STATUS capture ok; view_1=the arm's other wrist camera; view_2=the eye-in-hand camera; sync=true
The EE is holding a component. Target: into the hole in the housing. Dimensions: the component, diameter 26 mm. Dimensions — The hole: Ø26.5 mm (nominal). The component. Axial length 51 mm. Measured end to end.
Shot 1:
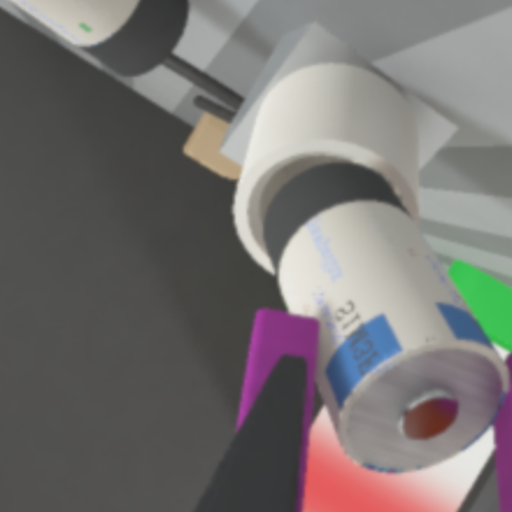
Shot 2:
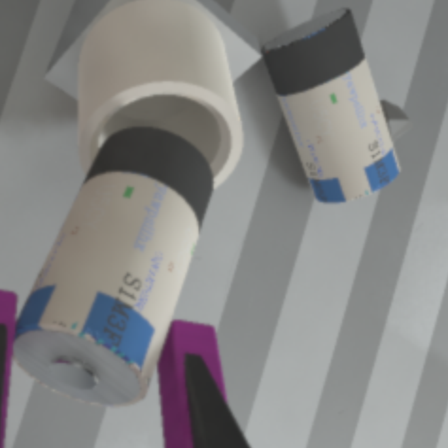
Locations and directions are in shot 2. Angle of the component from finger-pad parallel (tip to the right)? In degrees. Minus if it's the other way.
17

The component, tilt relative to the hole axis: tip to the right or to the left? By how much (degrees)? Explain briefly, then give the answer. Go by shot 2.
Tip at (154, 173)
50 mm back along its center line: (75, 370)
If it were straight, that would be at (174, 379)
The difference has a component of 97.5 px to the left
At about 5.8 px/mm, that's 97.5 / 5.8 = 16.8 mm
Its tail end leans asin(16.8 / 50) = 20° that way, so its tip points to the right
So: 20° right

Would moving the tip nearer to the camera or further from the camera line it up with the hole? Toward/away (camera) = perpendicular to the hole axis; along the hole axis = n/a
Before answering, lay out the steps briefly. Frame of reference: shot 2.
Shot 2: tip at (154, 173), hole at (160, 151)
Shot 1: tip at (332, 223), hole at (327, 221)
Let g be the gap along the axis, d the offset away from shot 2's camera, and s the offset to the right in shot 2
s ≈ -1.7 mm
In shot 2 it looks 4.5 mm out along the axis: 0.67 g + 0.74 d + 0.01 s = 4.5
In shot 1 it looks 0.3 mm out along the axis: 0.59 g - 0.76 d + 0.26 s = 0.3
Solving: g = 4.2 mm, d = 2.3 mm
So: Nearer
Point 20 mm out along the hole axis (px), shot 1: (319, 289)
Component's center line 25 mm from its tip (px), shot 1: (373, 305)
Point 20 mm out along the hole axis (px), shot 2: (167, 220)
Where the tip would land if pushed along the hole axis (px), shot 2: (153, 160)
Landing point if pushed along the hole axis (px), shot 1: (333, 210)
